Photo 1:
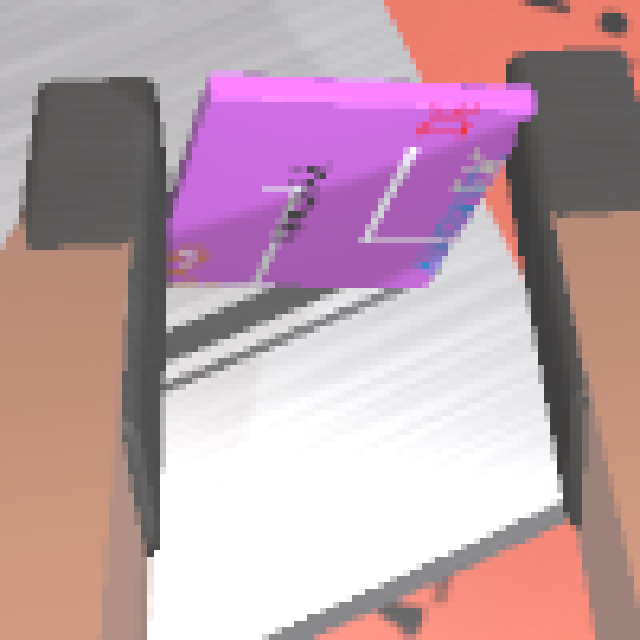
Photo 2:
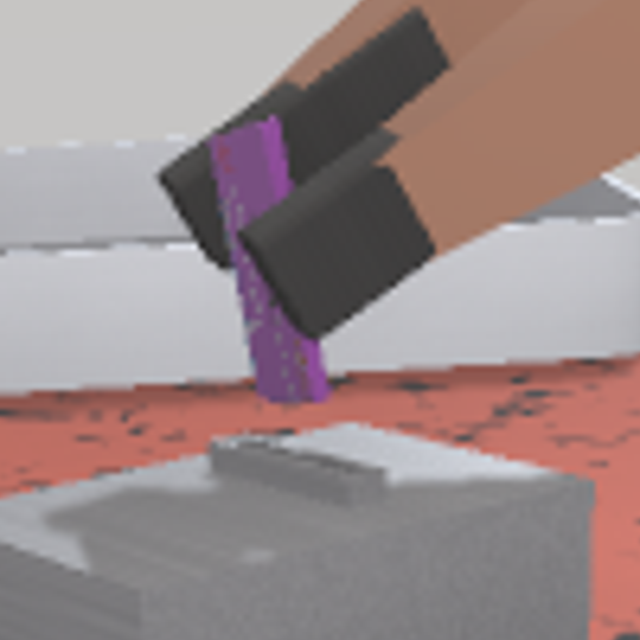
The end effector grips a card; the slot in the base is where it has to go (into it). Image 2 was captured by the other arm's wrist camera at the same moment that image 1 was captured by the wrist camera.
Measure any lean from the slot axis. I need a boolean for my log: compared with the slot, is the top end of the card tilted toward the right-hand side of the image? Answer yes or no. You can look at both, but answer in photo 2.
no
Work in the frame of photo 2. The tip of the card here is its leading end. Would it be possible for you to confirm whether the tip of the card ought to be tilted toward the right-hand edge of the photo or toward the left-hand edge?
It ought to be tilted toward the left-hand edge.
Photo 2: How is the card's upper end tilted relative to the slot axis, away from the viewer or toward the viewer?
Away
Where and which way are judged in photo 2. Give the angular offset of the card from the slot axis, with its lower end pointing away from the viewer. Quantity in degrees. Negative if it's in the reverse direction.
-8
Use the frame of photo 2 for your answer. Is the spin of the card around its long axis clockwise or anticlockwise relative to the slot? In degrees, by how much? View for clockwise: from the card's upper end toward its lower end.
21 degrees clockwise
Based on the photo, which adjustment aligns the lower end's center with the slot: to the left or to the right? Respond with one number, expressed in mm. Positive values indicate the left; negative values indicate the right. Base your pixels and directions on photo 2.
0
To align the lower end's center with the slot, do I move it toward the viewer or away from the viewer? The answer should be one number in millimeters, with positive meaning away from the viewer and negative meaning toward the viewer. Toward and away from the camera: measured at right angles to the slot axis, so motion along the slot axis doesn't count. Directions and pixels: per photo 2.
0
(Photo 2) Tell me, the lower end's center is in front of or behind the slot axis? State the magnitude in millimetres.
0 mm
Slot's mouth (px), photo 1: [286, 297]
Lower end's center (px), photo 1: [288, 275]
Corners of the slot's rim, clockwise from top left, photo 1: [152, 336], [404, 231], [417, 258], [164, 364]
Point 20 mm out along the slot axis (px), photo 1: [291, 226]
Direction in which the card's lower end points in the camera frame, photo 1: [-0.25, 0.55, 0.80]
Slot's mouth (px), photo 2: [295, 454]
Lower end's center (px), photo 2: [293, 400]
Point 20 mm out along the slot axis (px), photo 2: [291, 287]
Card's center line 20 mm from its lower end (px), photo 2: [261, 232]
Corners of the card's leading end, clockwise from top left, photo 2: [258, 401], [274, 397], [331, 400], [314, 404]
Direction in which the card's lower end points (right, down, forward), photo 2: [0.21, 0.94, 0.26]
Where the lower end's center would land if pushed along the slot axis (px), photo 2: [294, 454]
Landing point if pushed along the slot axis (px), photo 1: [287, 297]
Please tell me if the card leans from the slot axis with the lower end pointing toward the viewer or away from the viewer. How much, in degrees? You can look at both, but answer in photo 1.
8 degrees toward
